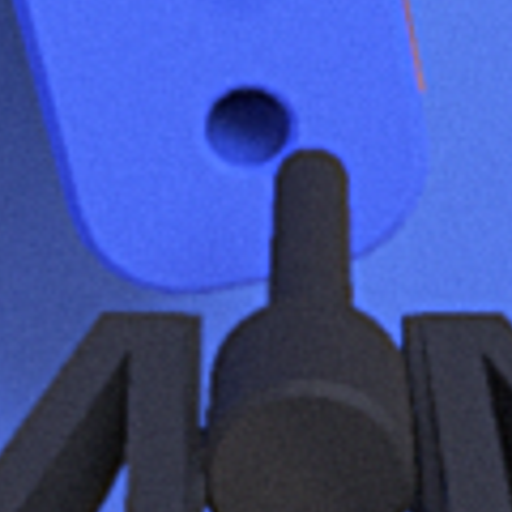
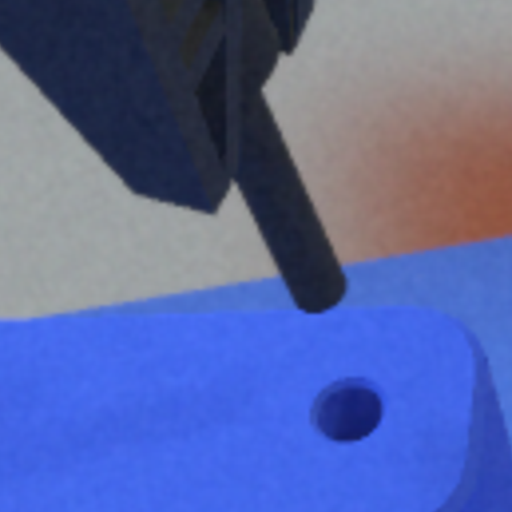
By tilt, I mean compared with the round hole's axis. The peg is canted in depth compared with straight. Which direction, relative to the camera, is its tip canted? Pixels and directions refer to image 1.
Away from the camera
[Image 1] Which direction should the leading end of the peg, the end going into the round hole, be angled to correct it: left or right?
left
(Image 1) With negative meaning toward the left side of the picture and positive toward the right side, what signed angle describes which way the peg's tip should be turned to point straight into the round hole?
-3.7°
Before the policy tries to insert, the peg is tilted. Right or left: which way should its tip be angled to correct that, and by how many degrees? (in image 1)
Left, 3.7 degrees
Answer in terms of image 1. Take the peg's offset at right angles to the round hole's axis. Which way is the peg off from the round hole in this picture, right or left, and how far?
Right, 3.3 mm
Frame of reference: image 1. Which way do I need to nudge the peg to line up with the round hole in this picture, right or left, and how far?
Left, 3.3 mm
